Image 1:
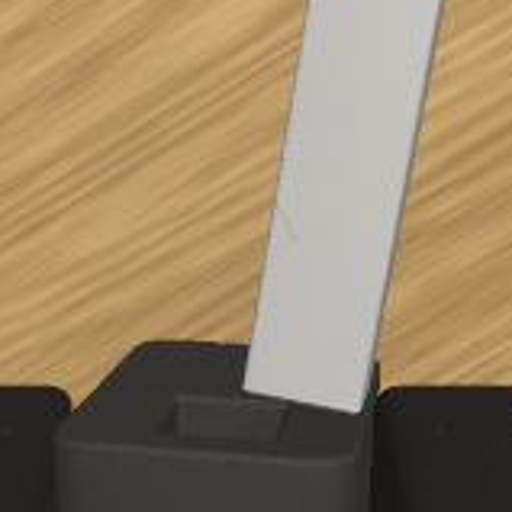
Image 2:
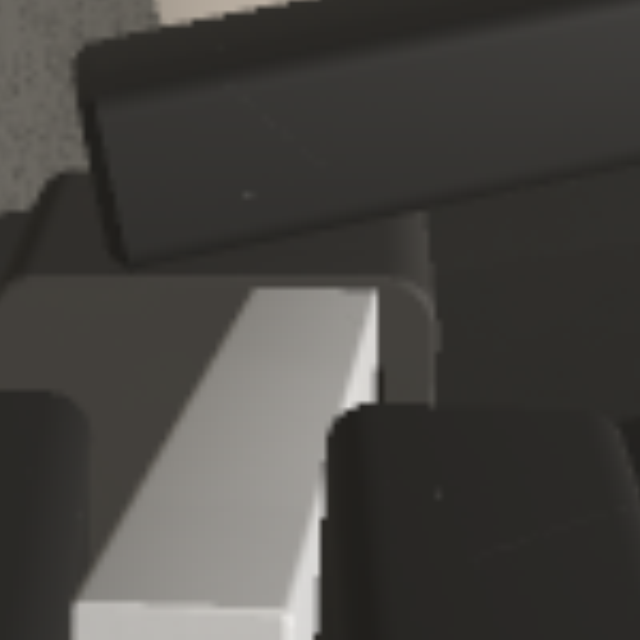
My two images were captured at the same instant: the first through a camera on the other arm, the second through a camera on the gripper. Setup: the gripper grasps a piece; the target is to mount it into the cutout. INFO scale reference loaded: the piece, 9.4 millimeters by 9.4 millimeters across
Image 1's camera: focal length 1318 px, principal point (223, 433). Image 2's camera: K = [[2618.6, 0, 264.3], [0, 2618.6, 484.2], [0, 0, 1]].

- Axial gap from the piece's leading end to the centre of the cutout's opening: 2.8 mm
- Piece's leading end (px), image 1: (307, 390)
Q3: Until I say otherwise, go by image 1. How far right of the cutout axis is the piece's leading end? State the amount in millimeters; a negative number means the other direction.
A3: 6.8
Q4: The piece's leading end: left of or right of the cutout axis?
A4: Right
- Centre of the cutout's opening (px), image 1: (222, 416)
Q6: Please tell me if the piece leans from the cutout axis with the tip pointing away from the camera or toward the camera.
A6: Toward
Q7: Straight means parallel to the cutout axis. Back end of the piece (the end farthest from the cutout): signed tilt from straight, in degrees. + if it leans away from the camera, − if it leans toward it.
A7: 2°
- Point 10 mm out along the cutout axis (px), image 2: (309, 473)
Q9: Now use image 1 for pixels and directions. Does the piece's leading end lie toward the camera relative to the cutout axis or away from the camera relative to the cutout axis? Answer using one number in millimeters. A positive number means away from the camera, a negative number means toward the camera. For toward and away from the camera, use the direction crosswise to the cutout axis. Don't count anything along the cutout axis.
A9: -1.1
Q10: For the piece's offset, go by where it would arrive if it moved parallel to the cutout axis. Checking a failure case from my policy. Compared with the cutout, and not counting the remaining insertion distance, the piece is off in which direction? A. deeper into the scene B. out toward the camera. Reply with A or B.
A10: B
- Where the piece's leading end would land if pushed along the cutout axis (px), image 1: (306, 423)
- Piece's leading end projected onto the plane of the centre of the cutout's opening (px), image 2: (313, 339)
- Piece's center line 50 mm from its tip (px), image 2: (254, 508)
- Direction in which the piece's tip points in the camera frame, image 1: [-0.16, 0.95, 0.28]
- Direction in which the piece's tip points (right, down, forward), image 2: [0.08, -0.22, 0.97]
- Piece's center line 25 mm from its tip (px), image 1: (365, 73)
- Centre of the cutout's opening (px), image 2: (311, 427)
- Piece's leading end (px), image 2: (313, 351)
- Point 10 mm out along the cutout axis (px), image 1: (225, 297)
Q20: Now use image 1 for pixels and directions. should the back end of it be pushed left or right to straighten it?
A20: left
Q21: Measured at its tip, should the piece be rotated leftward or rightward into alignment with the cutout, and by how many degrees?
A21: Rightward, 8°
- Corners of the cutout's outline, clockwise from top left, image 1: (176, 395), (288, 403), (272, 439), (151, 429)
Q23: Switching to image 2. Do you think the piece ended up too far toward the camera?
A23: Yes
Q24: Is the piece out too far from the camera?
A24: No
